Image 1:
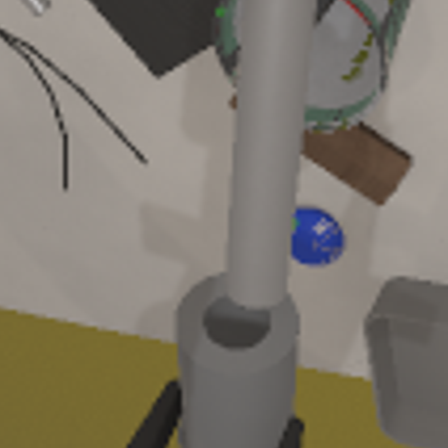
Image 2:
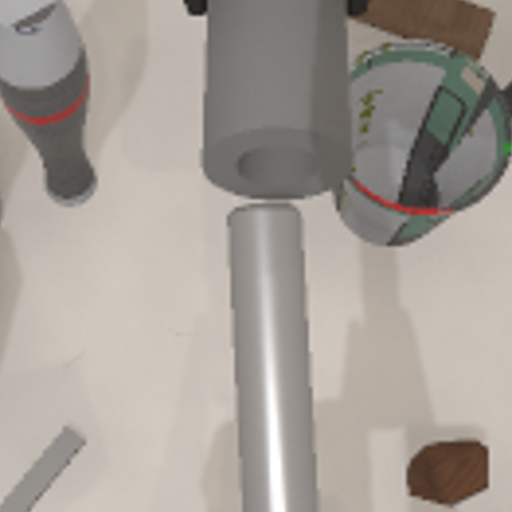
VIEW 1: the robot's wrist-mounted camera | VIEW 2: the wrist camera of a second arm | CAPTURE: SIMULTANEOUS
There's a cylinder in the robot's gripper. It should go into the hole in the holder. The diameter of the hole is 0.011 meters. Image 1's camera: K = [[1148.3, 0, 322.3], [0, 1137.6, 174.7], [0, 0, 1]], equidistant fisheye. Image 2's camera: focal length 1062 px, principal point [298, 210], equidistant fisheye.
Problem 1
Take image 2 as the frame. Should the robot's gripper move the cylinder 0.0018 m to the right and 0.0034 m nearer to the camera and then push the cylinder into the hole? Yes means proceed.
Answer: No. Tilt the cylinder's tail end 3° to the left and 16° nearer to the camera, pivoting on its tip. Then make that move, and slide it straight in.
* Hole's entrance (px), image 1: [237, 321]
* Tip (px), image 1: [255, 292]
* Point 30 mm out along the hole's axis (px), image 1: [236, 204]
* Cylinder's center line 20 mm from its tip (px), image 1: [263, 189]
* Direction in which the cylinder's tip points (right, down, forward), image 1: [-0.10, 0.84, 0.54]
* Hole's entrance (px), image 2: [277, 166]
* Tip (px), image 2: [264, 208]
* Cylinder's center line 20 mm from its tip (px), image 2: [272, 357]
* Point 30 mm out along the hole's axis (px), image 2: [279, 382]
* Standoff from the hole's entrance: 0.0045 m
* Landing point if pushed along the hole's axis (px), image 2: [264, 178]
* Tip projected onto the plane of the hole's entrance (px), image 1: [255, 308]
